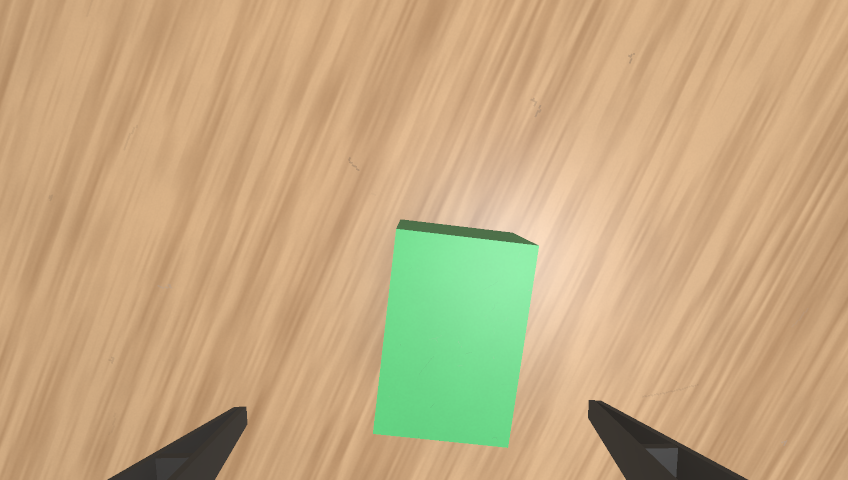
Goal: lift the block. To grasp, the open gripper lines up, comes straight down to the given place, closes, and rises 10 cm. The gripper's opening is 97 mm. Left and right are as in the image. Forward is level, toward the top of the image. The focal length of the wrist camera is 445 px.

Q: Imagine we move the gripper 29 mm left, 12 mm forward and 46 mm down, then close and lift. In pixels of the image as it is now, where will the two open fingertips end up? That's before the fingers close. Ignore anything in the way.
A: (213, 322) and (467, 318)

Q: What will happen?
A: A finger hits the block on the way in.

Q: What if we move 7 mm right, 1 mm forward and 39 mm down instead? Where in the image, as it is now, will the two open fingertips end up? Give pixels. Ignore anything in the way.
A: (305, 358) and (567, 354)

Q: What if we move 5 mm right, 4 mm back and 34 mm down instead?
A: (298, 377) and (566, 372)
